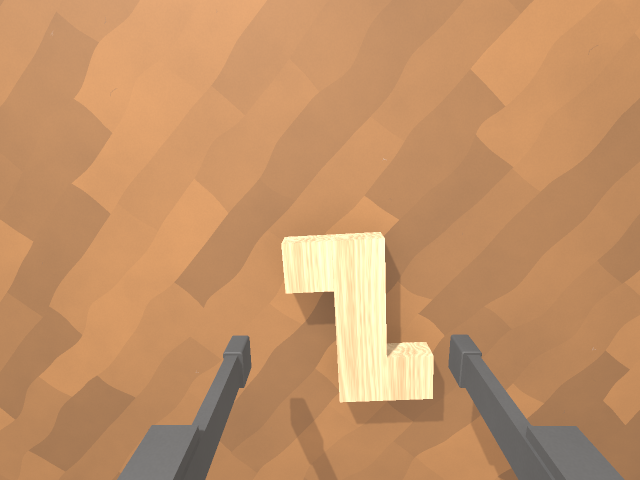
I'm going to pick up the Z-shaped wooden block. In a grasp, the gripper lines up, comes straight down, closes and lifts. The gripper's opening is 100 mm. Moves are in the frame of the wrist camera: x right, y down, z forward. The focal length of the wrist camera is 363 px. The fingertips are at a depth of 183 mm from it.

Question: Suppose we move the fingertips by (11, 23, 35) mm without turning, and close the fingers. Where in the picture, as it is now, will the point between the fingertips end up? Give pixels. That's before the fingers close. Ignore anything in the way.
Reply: (362, 371)

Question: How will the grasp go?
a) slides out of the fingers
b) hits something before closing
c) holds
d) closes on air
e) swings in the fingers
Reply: c

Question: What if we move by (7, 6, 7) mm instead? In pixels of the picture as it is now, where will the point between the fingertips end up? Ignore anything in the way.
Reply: (362, 359)

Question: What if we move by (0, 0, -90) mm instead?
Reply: (377, 460)
